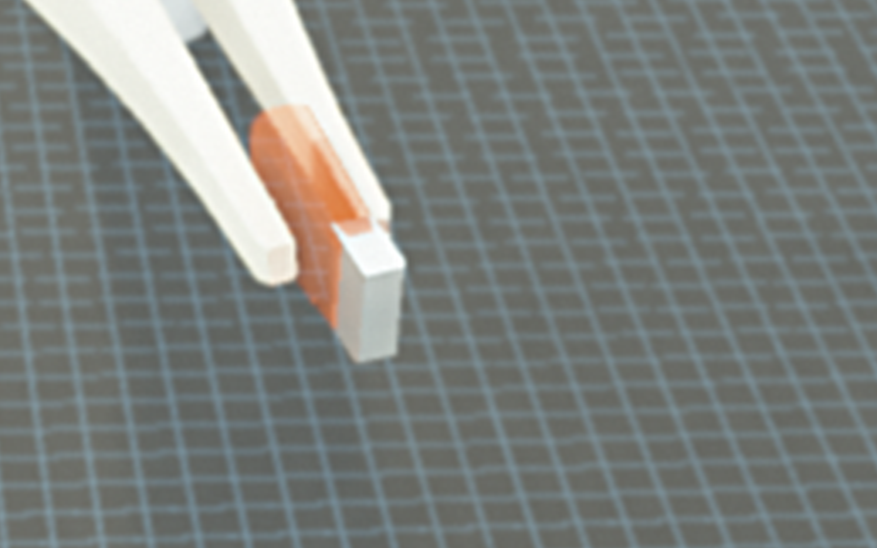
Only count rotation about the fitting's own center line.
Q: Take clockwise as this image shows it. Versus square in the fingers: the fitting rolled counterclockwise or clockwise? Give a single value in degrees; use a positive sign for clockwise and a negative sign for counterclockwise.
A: 4.0
